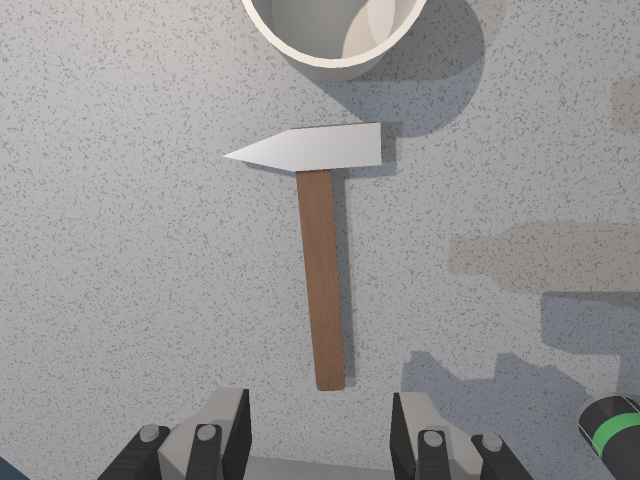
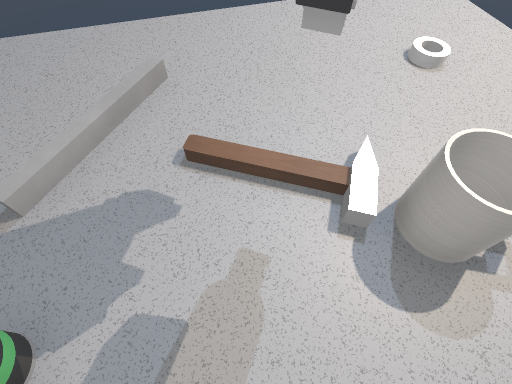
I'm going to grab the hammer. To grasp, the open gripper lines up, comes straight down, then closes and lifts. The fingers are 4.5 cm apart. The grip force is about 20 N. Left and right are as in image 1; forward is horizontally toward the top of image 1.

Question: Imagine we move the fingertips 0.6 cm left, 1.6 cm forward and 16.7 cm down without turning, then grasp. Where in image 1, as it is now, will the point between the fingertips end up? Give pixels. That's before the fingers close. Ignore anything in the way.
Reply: [318, 222]

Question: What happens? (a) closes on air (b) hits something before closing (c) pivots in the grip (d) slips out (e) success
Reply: e

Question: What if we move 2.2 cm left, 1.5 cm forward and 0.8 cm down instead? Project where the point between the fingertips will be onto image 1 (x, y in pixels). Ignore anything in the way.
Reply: [254, 360]
